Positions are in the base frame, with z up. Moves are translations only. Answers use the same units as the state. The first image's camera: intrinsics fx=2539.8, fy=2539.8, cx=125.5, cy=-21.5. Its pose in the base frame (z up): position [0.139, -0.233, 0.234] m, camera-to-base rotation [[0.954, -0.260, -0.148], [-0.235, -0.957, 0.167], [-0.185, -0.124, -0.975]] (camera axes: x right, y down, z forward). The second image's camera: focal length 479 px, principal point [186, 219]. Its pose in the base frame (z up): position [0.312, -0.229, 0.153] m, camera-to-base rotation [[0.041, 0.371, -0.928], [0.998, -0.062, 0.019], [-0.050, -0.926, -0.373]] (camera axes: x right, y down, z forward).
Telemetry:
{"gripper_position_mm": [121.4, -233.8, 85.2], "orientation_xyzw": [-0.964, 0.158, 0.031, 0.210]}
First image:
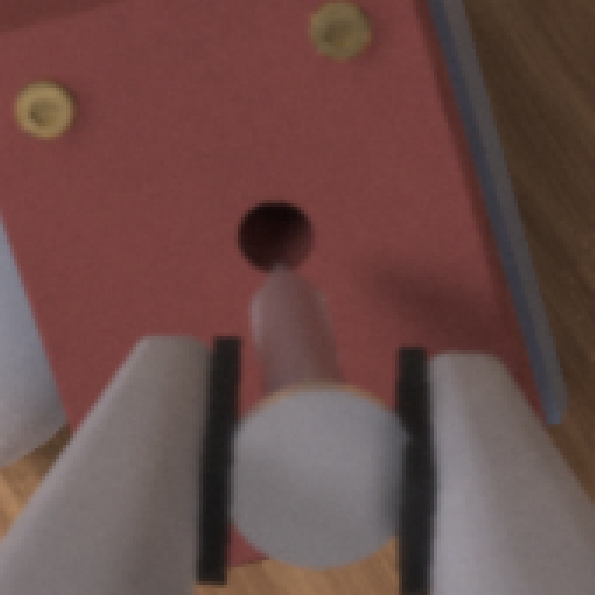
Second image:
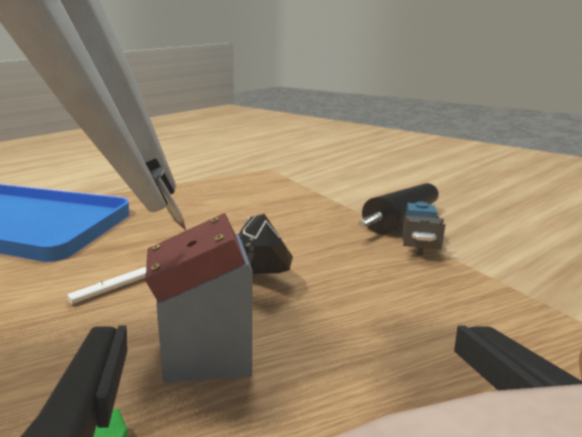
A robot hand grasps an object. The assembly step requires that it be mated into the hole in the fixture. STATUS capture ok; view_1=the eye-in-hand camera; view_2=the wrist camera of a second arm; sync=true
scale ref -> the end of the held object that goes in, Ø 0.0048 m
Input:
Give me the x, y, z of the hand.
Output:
[121.4, -233.8, 85.2]
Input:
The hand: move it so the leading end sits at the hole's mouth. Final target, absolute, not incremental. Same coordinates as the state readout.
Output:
[120.7, -231.4, 78.0]
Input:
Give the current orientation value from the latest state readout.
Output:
[-0.964, 0.158, 0.031, 0.210]
